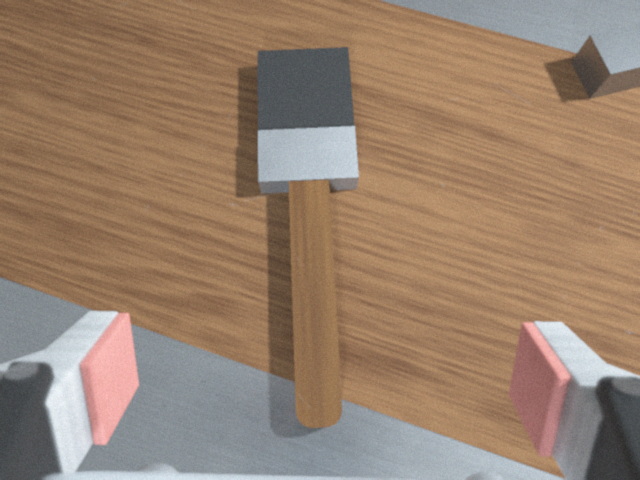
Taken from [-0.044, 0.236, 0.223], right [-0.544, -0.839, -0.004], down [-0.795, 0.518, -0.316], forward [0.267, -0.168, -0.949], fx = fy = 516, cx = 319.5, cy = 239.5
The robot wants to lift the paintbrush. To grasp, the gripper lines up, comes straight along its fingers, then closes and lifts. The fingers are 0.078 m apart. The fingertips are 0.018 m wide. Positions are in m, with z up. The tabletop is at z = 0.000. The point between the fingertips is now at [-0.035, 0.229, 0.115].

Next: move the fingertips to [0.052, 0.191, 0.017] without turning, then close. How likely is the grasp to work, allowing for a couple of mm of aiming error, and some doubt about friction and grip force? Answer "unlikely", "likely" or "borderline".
borderline
